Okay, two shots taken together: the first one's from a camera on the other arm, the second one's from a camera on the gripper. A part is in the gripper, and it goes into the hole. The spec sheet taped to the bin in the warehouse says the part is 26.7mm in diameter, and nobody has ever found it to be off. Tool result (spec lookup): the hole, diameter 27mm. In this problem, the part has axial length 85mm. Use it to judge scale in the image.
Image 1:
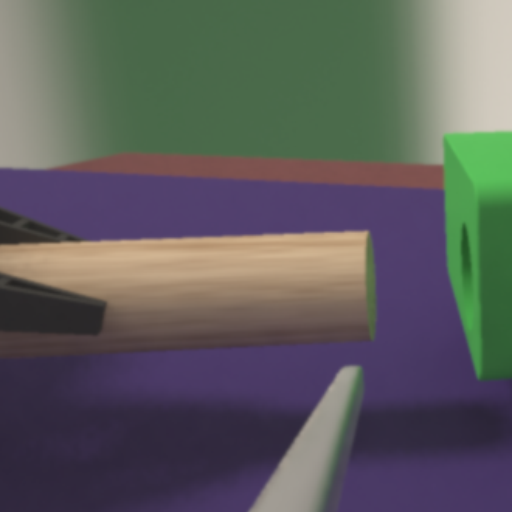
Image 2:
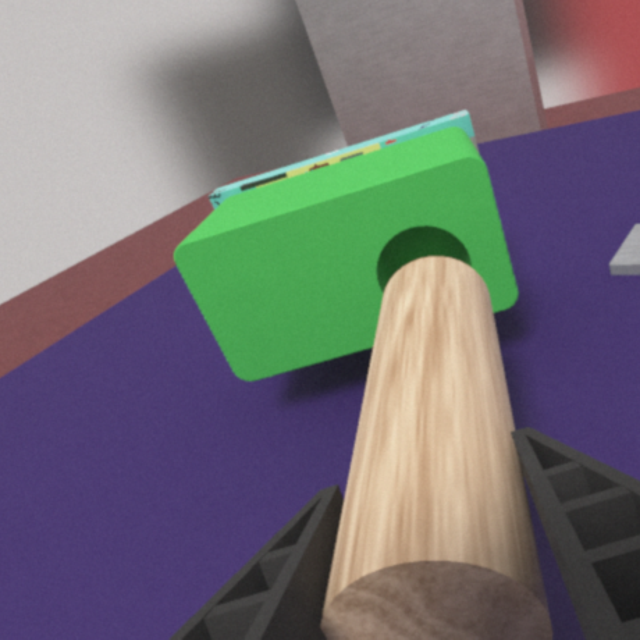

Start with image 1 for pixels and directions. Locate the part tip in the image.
[371, 286]

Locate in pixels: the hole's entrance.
[466, 276]

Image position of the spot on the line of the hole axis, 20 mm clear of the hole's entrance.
[386, 281]

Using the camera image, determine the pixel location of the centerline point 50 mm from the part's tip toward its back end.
[160, 295]

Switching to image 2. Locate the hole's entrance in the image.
[424, 271]

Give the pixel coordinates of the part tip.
[436, 306]

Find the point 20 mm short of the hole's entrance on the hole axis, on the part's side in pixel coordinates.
[427, 301]

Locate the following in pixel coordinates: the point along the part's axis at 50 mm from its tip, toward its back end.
[436, 439]

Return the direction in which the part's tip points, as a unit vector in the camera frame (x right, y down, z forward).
[0.01, -0.45, 0.89]

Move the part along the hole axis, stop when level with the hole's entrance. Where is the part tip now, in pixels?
[432, 270]

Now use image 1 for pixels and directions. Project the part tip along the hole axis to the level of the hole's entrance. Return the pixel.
[467, 280]

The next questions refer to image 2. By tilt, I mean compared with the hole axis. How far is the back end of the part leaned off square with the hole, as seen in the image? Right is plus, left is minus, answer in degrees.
-3°

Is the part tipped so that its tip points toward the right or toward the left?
Its tip points toward the right.
